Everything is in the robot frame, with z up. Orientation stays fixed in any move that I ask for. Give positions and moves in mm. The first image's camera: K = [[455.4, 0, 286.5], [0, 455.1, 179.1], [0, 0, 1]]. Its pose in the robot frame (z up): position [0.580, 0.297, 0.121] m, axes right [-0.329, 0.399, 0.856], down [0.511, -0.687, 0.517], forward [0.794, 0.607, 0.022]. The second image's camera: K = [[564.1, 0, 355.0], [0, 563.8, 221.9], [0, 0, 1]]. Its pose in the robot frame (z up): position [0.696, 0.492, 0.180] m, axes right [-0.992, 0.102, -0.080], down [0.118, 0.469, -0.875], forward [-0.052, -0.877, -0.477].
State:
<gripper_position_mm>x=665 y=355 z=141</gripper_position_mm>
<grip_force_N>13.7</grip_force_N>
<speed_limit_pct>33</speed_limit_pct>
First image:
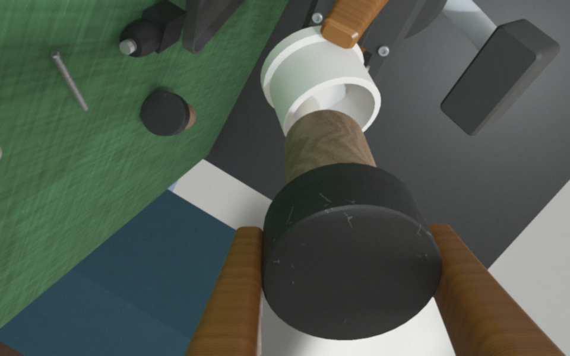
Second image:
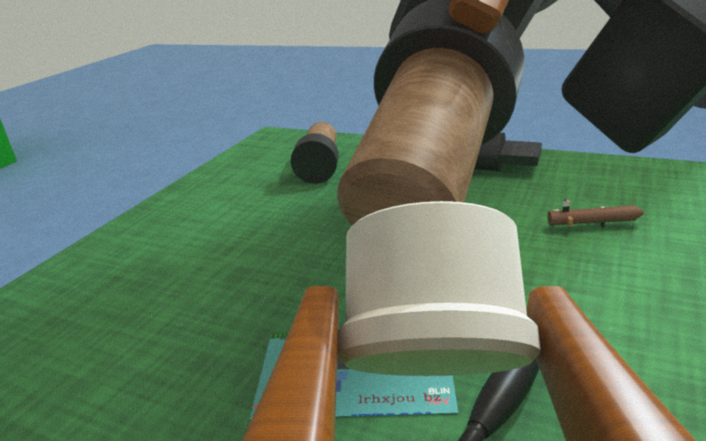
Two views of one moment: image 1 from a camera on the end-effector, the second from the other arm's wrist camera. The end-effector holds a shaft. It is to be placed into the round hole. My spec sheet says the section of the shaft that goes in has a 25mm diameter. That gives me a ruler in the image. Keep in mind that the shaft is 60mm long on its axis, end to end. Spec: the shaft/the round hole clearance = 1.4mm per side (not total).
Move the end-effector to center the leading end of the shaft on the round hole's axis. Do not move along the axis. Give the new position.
x=658 y=357 z=142
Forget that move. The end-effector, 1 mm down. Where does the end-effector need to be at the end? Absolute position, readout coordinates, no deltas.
x=665 y=355 z=140
